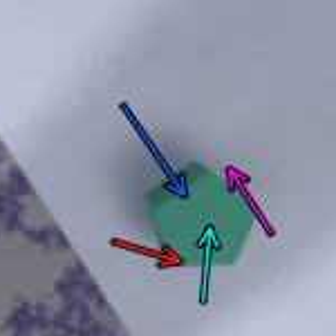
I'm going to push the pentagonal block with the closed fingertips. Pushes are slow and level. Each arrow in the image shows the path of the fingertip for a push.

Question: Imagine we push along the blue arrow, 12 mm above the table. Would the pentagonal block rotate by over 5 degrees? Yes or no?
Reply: No
